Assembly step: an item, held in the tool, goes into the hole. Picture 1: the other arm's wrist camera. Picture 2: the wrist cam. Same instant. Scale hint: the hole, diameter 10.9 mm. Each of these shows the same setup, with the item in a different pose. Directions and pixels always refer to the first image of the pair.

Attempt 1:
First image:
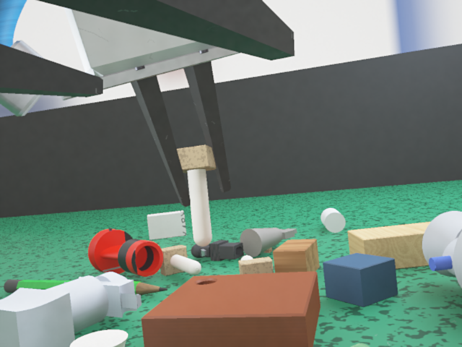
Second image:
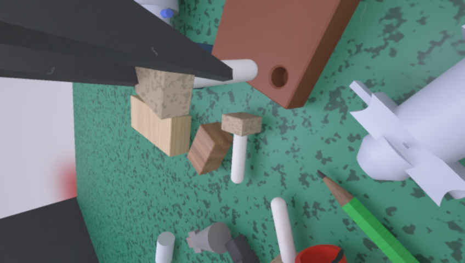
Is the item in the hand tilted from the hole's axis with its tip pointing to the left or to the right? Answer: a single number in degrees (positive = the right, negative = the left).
-0.7
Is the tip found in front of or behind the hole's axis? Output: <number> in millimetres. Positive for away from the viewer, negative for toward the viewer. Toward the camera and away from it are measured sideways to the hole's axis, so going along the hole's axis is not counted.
-3.1
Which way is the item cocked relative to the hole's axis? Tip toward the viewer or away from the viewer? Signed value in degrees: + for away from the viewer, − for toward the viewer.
-5.6
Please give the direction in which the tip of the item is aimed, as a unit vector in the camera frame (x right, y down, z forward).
[0.10, 0.99, -0.08]
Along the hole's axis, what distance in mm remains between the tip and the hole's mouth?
19.8 mm

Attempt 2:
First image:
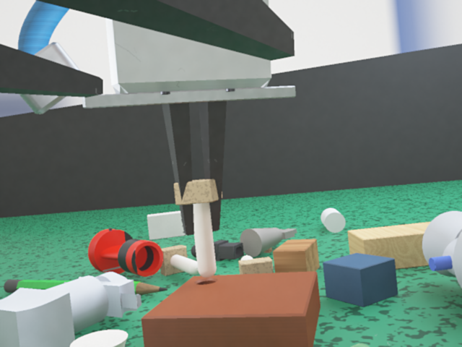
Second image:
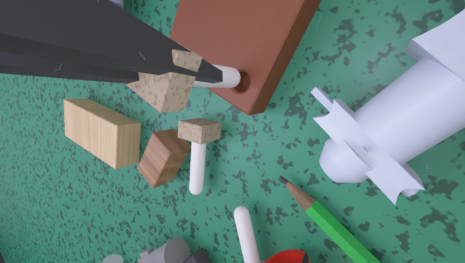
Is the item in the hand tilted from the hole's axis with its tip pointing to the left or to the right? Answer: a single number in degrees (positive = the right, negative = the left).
0.0
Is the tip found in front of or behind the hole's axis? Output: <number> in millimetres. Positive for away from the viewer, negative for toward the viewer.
-1.6
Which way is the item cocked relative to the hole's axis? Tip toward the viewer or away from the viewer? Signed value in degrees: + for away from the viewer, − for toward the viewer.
0.0
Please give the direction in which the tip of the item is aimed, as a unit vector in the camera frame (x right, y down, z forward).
[0.10, 0.99, 0.02]
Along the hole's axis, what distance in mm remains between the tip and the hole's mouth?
2.4 mm
